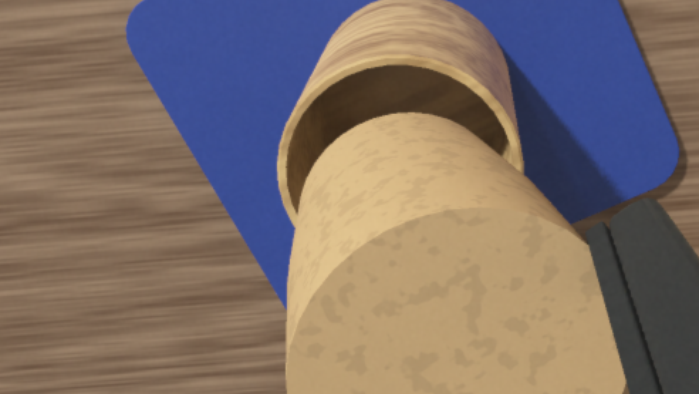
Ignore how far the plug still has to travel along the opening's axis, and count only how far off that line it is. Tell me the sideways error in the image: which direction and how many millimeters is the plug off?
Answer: Right, 1 mm
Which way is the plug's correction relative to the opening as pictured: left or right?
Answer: Left
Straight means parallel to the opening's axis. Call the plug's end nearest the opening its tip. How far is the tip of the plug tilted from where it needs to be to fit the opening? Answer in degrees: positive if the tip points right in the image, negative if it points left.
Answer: -11°
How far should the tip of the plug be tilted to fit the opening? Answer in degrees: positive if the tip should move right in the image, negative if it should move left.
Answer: +11°
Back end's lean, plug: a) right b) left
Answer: a
